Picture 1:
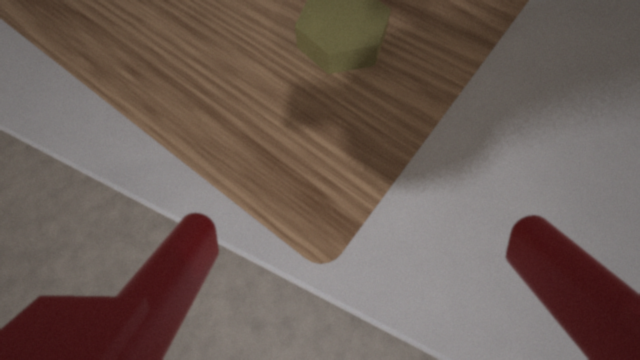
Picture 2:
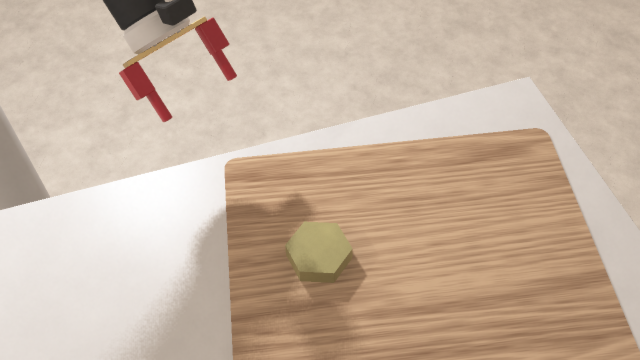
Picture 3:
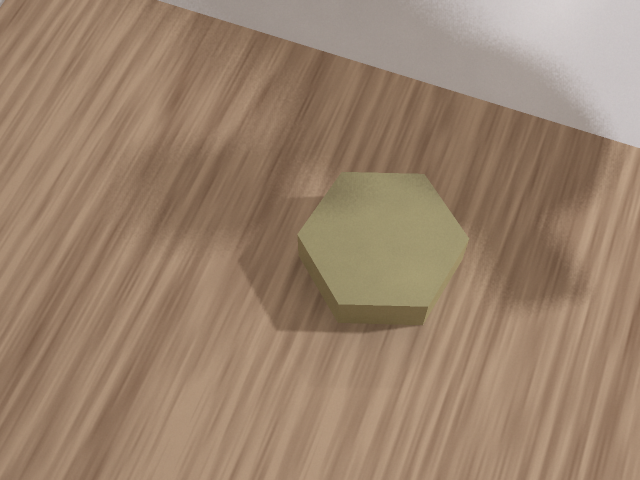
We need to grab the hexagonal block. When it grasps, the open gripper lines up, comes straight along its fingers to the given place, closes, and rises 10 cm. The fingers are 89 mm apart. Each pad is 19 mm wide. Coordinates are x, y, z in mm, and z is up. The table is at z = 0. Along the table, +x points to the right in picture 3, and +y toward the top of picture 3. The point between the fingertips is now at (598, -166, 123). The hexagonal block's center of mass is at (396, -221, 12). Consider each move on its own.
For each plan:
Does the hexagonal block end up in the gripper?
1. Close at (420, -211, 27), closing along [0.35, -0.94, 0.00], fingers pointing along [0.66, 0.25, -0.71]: No.
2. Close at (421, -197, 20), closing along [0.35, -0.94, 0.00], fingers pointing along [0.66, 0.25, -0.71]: No.
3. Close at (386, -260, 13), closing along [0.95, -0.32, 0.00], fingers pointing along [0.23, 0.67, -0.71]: No.
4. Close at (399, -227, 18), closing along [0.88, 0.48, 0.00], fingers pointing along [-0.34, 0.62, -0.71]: Yes.
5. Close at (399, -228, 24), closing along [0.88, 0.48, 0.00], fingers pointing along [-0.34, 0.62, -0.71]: Yes.
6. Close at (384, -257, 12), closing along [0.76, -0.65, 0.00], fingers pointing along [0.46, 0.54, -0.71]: No.
